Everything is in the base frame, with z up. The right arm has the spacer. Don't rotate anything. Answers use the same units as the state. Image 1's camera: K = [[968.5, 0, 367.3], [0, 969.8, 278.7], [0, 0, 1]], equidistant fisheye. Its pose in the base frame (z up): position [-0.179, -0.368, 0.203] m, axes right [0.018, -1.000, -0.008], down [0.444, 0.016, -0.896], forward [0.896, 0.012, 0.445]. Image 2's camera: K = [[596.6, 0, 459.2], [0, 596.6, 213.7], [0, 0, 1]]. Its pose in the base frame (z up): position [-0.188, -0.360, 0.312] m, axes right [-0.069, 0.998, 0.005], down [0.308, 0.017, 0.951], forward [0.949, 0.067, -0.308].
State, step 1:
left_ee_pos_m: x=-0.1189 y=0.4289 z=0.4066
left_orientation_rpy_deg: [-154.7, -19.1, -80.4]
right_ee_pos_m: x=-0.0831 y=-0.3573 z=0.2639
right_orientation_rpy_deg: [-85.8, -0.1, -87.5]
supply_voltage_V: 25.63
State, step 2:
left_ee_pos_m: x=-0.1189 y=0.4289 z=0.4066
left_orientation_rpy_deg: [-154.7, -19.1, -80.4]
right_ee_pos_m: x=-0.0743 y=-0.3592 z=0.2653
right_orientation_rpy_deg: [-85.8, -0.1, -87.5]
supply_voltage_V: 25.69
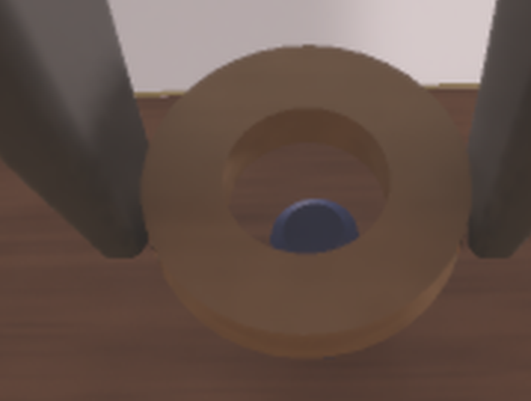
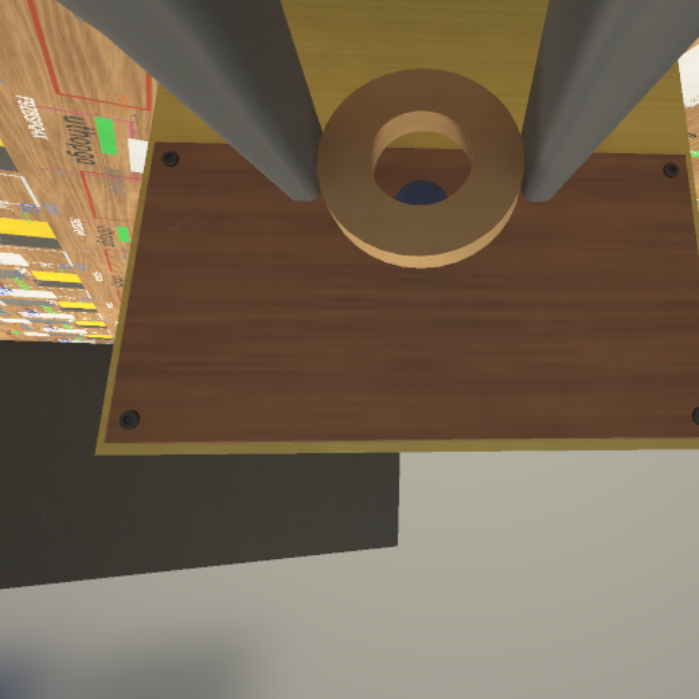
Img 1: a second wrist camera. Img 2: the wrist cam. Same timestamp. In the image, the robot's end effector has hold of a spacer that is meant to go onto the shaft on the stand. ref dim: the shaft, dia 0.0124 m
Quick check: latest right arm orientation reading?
[-85.8, -0.1, -87.5]
